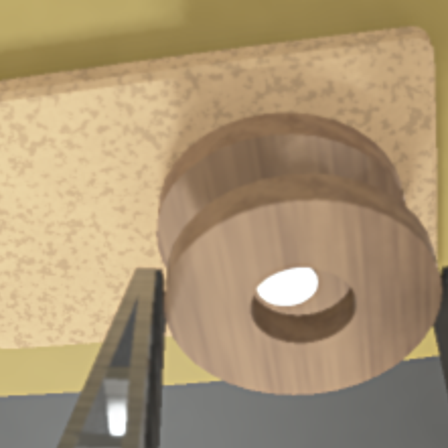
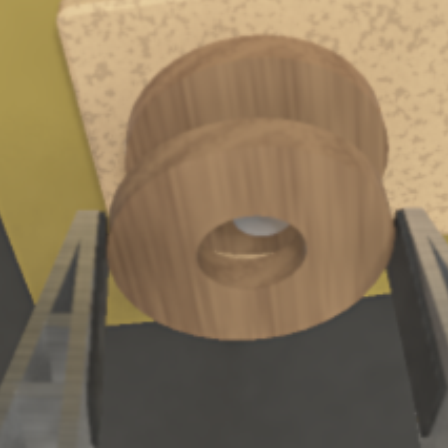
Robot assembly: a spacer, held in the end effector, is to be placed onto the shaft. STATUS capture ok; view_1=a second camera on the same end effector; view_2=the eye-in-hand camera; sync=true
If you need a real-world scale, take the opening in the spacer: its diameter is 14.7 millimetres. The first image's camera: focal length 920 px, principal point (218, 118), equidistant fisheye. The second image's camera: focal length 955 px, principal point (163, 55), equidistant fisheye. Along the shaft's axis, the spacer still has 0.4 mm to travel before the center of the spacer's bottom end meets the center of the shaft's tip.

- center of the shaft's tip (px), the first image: (286, 283)
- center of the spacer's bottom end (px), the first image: (301, 279)
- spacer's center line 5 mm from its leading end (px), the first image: (303, 304)
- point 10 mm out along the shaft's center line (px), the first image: (290, 336)
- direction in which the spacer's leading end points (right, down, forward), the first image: [0.01, -0.56, 0.83]
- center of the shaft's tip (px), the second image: (263, 214)
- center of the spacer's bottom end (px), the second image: (248, 223)
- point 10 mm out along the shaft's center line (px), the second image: (269, 269)
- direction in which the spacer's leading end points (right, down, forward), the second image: [-0.01, -0.59, 0.80]
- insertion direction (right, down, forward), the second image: [0.00, -0.59, 0.81]
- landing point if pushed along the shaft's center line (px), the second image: (248, 221)
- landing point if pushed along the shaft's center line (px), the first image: (301, 277)

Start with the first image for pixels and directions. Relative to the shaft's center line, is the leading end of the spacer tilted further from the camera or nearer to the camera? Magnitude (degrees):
1 degree further
